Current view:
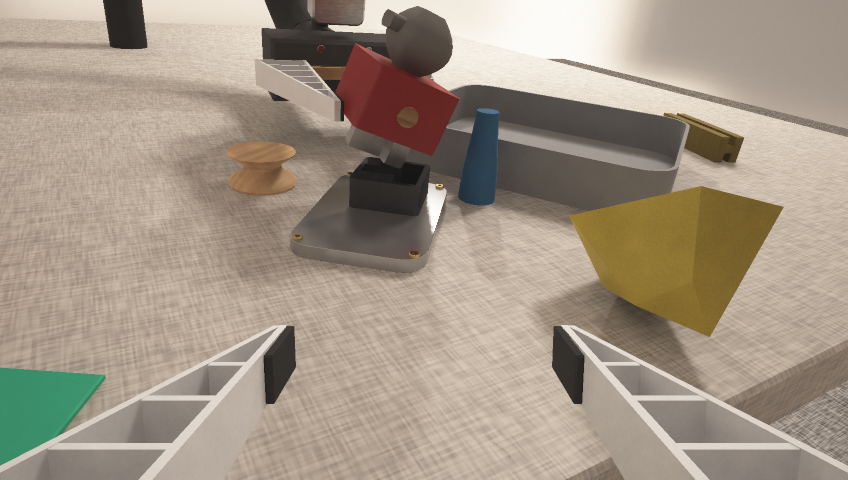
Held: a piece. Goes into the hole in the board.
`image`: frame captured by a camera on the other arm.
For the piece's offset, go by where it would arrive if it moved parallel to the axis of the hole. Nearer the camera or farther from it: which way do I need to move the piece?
Nearer the camera.
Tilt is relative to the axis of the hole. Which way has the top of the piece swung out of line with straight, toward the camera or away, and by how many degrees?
Away from the camera, 4°
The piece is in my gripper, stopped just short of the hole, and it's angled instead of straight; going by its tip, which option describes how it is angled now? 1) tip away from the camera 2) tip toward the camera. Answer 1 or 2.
2
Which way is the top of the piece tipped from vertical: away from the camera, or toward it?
away
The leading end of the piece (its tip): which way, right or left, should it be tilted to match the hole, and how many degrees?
Right, 21°
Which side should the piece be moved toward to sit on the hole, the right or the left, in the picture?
right
